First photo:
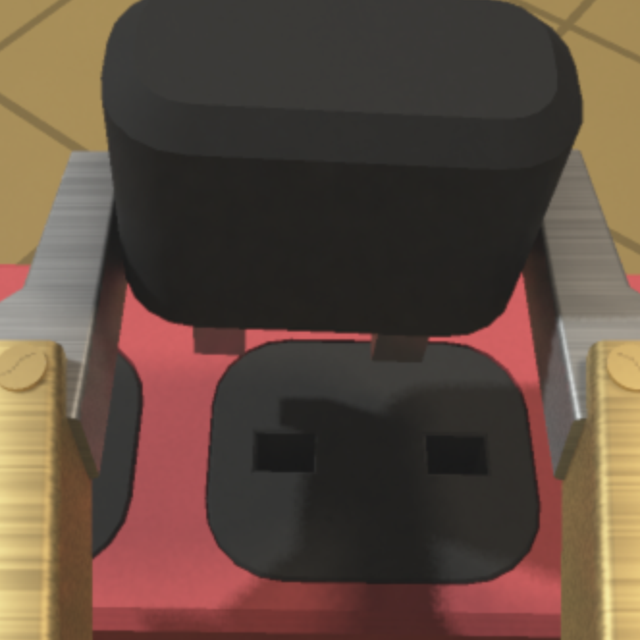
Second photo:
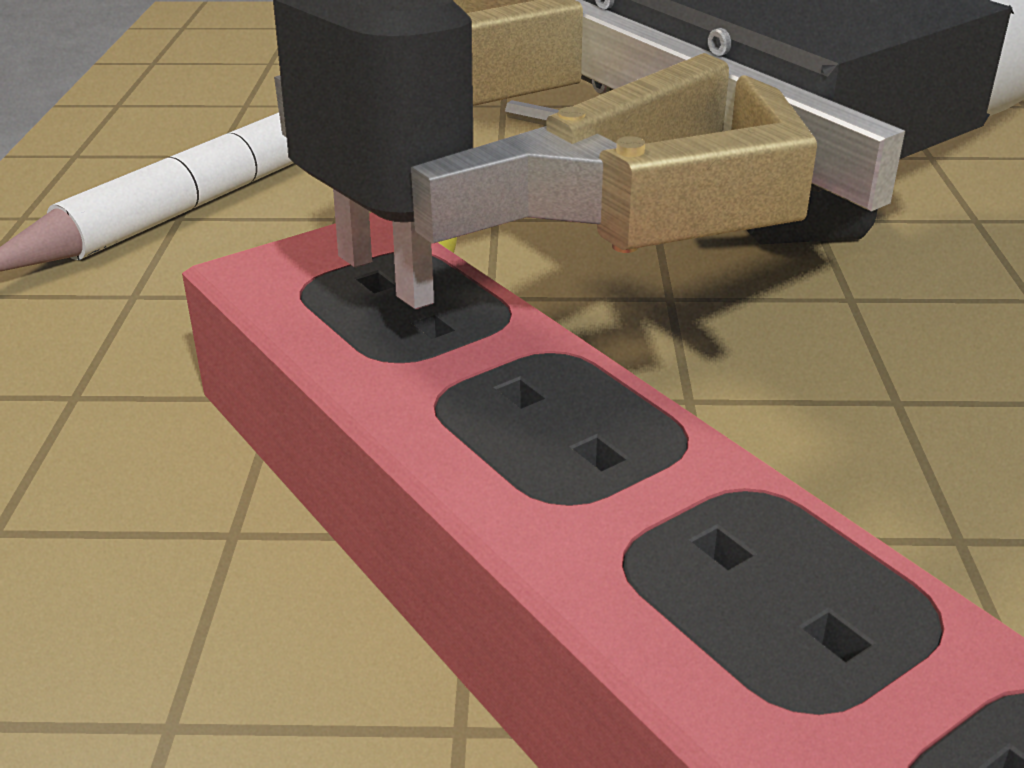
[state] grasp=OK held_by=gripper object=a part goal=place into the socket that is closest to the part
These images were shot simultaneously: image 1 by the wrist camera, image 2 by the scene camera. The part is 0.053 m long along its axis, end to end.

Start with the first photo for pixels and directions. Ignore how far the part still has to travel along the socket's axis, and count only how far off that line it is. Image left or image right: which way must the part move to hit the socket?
Image right
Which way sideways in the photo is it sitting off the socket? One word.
left
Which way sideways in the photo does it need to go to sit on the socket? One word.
right
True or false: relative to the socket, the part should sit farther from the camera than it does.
False
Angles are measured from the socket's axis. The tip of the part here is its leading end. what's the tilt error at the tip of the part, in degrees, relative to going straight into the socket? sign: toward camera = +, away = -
-2°
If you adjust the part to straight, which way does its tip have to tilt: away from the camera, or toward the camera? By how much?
Toward the camera, 2 degrees
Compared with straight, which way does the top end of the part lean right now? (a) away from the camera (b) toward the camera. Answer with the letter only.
b
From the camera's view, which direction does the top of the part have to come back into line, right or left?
Left
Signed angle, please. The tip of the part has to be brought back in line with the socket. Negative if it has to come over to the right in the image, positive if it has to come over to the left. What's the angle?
-3°
